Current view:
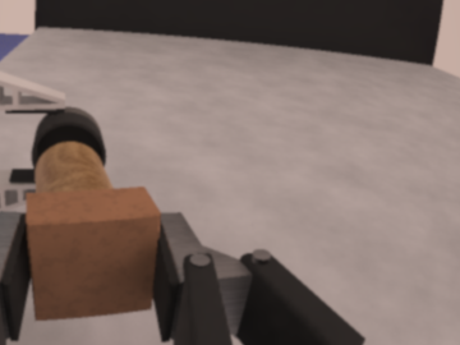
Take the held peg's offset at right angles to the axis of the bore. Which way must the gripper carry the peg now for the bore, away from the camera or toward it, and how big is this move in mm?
Toward the camera, 3 mm.
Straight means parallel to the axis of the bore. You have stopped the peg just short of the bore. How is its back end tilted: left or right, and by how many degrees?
Right, 5°
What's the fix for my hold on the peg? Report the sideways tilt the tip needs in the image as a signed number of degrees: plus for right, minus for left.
5°
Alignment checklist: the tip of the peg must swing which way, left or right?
right
